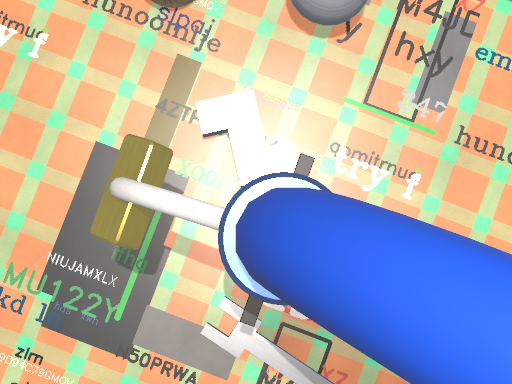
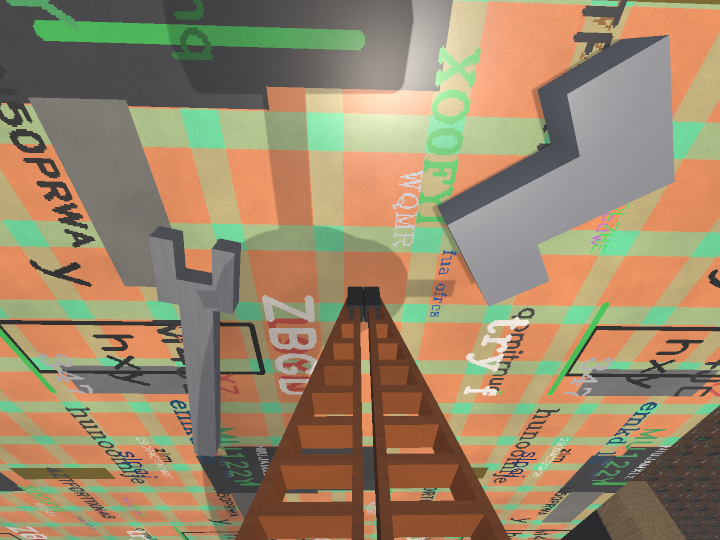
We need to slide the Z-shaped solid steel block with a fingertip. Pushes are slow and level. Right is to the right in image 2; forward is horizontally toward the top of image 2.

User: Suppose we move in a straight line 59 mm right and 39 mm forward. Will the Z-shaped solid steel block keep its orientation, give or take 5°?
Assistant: Yes
